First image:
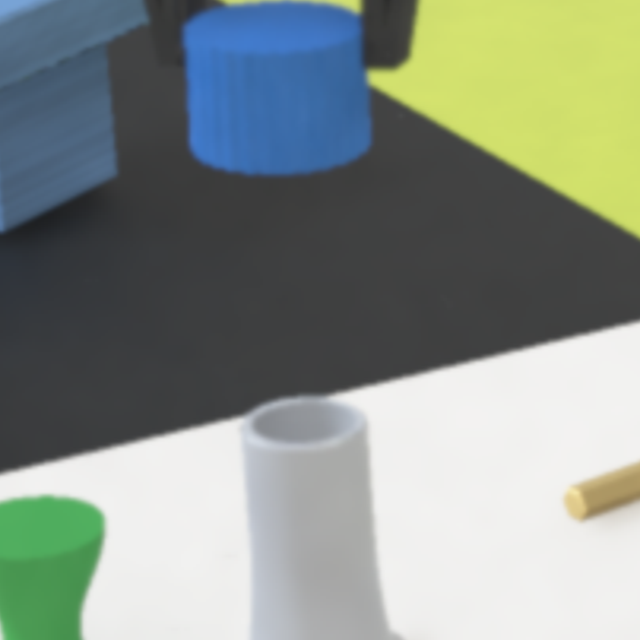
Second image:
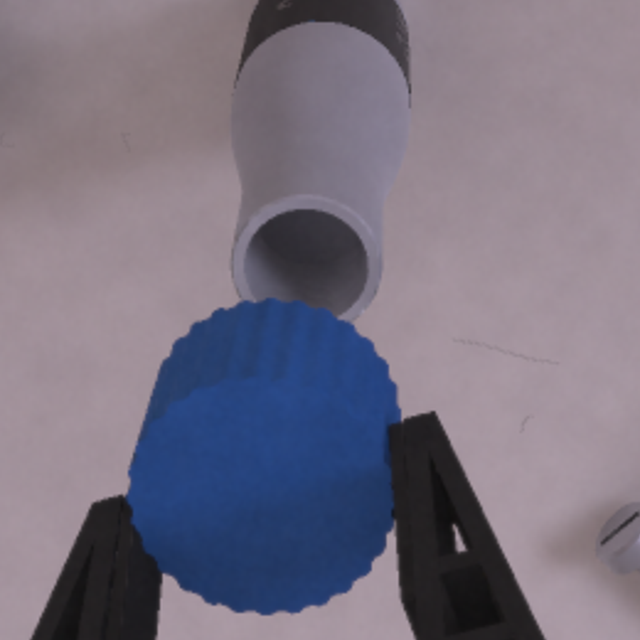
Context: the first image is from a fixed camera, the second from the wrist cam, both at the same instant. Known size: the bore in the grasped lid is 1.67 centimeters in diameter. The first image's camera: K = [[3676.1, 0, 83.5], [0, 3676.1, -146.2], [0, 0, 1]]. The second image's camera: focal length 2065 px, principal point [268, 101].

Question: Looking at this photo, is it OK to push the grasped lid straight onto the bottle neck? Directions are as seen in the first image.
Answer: Not yet. Shift the grasped lid 2 mm farther from the camera. Then guide it straight on.
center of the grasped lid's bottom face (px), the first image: [280, 143]
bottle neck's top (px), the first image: [303, 422]
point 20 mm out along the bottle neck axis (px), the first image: [292, 271]
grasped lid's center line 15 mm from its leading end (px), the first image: [275, 26]
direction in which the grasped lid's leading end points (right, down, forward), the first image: [0.05, 0.97, 0.25]
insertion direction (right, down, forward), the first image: [0.08, 0.97, 0.24]
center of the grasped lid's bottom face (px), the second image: [276, 411]
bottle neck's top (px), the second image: [306, 267]
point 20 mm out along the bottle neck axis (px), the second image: [298, 348]
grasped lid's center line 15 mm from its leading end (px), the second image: [260, 497]
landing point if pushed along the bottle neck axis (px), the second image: [294, 248]
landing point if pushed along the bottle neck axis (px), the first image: [302, 429]
